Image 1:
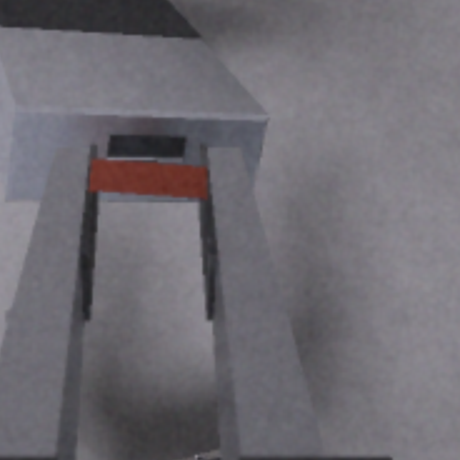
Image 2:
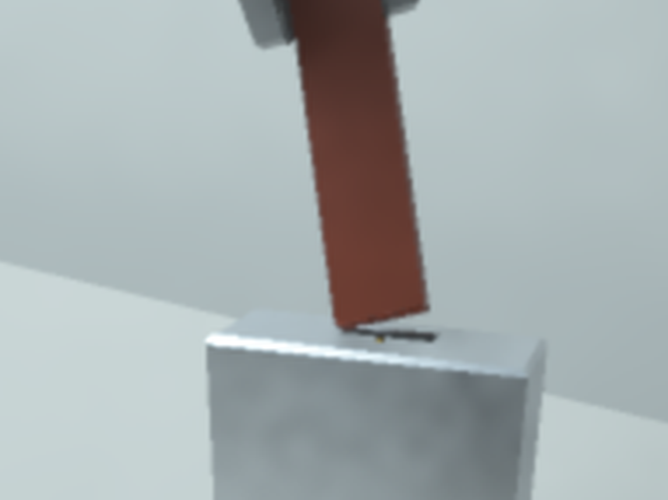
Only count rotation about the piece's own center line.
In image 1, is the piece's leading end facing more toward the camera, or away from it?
away
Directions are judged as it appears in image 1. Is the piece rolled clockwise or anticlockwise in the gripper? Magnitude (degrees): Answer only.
clockwise, 4°
